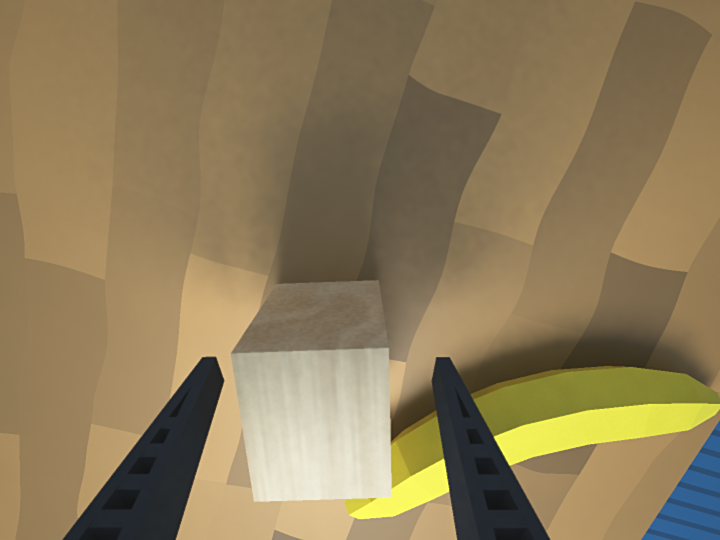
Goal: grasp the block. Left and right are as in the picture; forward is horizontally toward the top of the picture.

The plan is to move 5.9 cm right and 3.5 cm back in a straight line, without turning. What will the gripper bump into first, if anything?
The block
